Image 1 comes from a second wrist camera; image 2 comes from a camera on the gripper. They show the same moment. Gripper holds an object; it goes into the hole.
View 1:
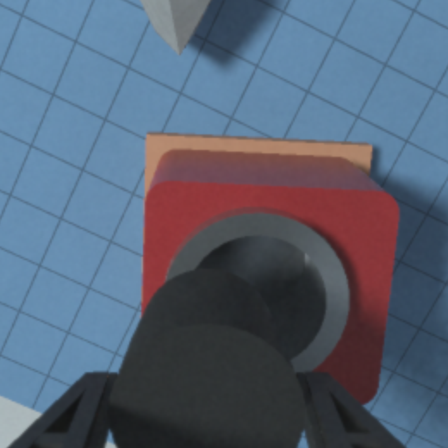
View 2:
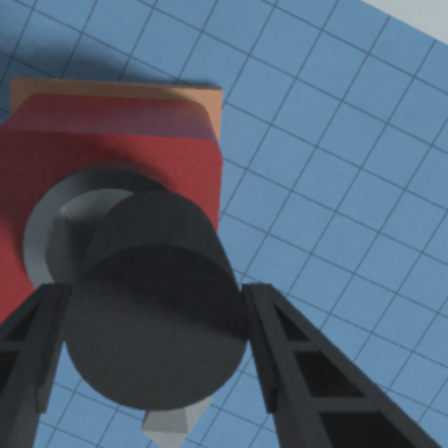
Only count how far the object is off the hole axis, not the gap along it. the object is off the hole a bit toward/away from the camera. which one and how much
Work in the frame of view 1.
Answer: away, 2.7 mm
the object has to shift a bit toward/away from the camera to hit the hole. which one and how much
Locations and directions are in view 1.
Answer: toward, 2.7 mm
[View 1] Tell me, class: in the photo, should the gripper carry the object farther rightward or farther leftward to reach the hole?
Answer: It should carry it farther rightward.
